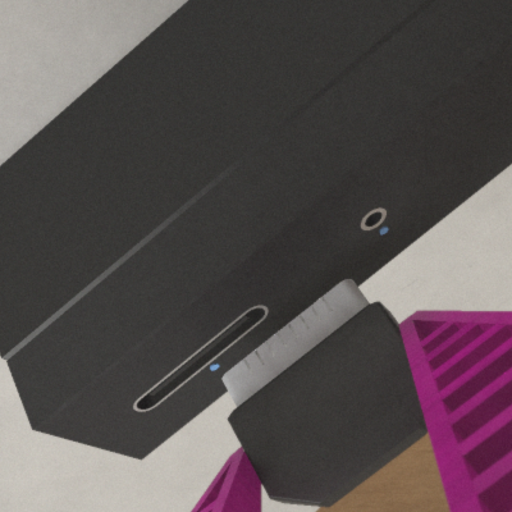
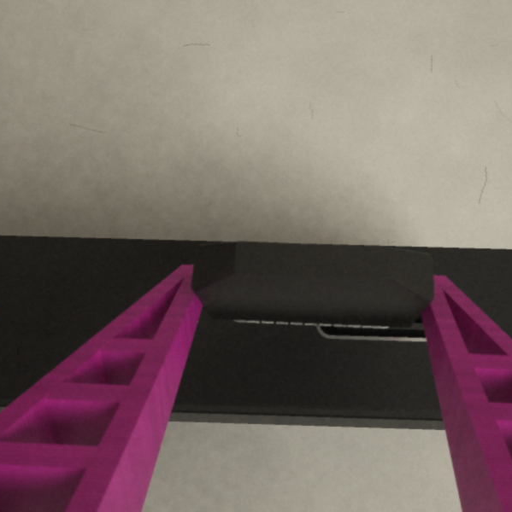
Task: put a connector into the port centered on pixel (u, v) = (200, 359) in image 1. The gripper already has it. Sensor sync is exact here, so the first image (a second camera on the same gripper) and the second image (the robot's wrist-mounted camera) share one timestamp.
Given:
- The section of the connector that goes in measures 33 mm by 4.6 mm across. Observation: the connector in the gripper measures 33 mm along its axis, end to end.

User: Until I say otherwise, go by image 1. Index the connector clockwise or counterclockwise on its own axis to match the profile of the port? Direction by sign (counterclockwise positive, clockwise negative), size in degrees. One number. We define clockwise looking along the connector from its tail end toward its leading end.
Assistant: 1
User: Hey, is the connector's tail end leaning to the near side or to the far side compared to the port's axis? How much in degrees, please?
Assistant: 0 degrees
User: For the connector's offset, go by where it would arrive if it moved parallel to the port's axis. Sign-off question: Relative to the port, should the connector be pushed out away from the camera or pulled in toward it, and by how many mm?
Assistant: Out away from the camera, 5.3 mm
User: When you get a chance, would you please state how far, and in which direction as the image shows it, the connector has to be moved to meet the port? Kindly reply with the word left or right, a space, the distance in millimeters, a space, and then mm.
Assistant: left 18.0 mm
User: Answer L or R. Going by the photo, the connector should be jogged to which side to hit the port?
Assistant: L
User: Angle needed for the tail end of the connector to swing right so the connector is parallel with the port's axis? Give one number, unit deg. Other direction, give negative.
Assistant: 0
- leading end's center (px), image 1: (287, 330)
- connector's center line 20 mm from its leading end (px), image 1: (337, 410)
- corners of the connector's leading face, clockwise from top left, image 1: (218, 377), (346, 275), (355, 284), (230, 382)
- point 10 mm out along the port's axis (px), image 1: (221, 397)
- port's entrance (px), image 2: (399, 325)
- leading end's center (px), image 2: (311, 314)
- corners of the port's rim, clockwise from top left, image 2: (321, 310), (476, 315), (478, 339), (320, 335)
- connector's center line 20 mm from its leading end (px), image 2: (312, 285)
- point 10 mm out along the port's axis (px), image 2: (407, 313)
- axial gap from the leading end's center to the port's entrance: 7.5 mm
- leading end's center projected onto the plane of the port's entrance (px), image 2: (310, 322)
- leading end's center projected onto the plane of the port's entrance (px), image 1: (270, 303)
